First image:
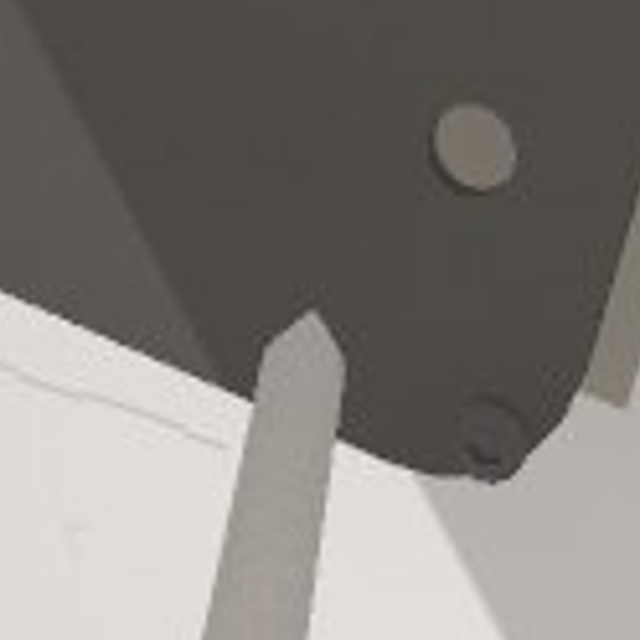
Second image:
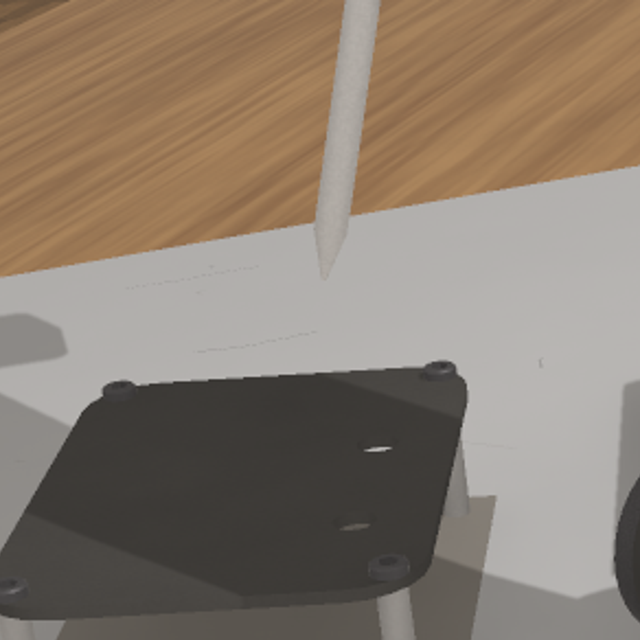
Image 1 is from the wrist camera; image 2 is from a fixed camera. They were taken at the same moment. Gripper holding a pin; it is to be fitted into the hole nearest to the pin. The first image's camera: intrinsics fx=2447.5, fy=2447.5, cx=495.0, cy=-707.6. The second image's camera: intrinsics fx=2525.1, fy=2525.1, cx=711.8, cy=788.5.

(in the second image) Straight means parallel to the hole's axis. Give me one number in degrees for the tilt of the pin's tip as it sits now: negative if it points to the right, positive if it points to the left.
+16°

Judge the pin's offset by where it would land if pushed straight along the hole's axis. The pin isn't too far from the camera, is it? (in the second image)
Yes, it is.

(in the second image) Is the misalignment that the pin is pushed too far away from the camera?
Yes

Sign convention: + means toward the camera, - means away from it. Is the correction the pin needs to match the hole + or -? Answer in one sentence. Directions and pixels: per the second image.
The correction is +.

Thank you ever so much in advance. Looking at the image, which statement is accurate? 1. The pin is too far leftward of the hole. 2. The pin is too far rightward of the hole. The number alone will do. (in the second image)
2

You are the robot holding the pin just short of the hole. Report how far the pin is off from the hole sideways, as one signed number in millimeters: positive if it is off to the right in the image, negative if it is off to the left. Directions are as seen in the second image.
+0.7 mm

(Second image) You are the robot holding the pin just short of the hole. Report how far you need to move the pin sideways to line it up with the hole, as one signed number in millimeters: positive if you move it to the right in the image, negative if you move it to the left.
-0.7 mm
